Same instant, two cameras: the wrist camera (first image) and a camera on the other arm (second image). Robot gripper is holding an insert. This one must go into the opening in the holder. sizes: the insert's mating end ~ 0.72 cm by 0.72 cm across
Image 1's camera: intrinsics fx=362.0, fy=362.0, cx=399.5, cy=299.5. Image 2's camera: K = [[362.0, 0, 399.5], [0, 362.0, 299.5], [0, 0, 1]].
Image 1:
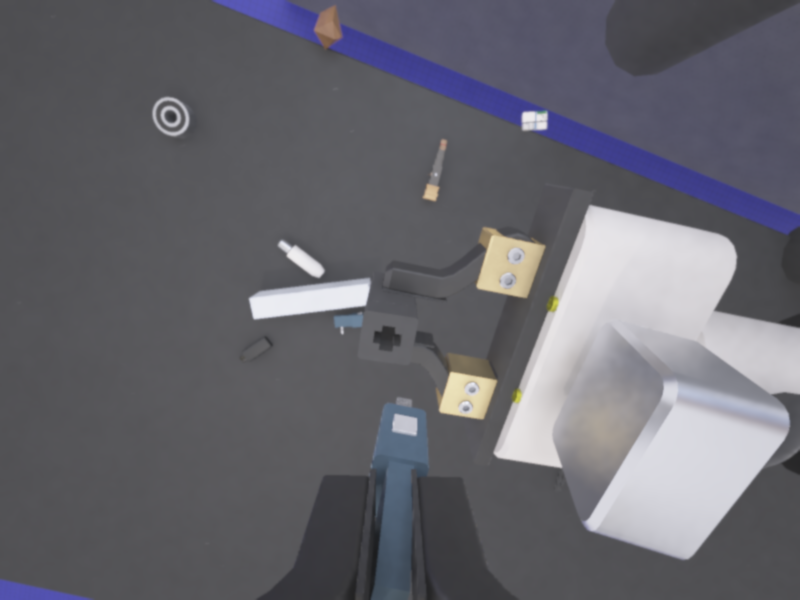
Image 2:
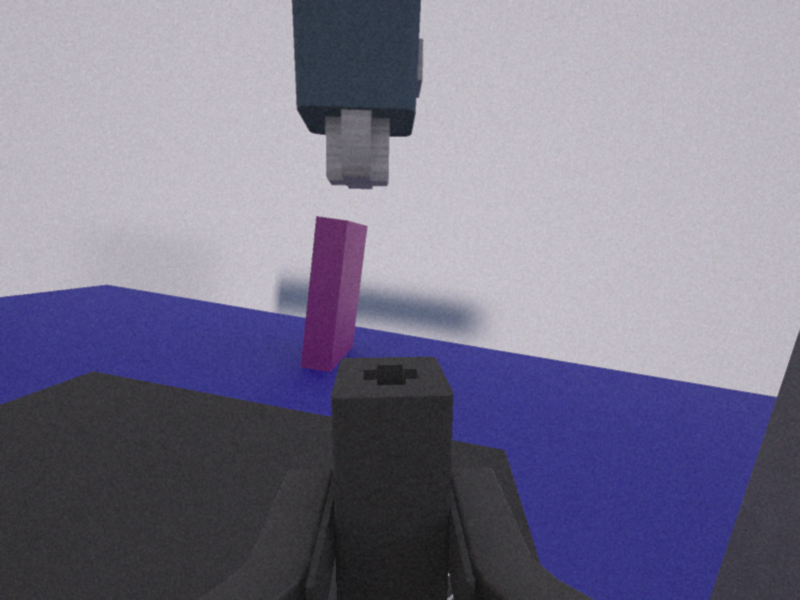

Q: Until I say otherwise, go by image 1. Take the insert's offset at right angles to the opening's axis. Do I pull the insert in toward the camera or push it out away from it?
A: Pull it in toward the camera, 4.6 mm.
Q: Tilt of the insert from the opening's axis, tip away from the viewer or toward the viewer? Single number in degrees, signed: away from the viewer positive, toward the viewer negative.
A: 1
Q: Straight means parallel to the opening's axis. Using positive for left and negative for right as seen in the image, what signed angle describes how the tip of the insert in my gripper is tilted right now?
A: -3°
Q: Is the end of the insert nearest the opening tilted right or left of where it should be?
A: right
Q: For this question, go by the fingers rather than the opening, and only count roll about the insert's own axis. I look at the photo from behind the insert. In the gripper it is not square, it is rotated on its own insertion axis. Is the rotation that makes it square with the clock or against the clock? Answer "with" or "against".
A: against
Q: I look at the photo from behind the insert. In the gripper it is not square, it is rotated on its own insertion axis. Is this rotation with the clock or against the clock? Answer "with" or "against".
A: with
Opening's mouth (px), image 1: (387, 338)
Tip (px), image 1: (401, 410)
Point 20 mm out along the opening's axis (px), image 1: (384, 378)
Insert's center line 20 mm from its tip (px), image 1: (395, 483)
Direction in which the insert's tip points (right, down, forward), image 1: [0.06, -0.34, 0.94]
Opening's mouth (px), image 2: (390, 374)
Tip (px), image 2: (358, 183)
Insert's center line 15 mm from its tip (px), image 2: (359, 50)
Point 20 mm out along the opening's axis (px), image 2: (390, 233)
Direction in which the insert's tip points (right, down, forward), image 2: [-0.01, 1.00, 0.10]
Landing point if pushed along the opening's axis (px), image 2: (361, 387)
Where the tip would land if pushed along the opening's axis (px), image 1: (401, 353)
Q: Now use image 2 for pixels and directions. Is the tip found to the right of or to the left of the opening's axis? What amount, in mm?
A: 4.0 mm left
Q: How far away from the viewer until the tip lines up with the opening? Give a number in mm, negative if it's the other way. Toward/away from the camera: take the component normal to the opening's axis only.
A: 4.7
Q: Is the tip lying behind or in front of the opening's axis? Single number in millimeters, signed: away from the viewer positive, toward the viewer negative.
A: -4.7
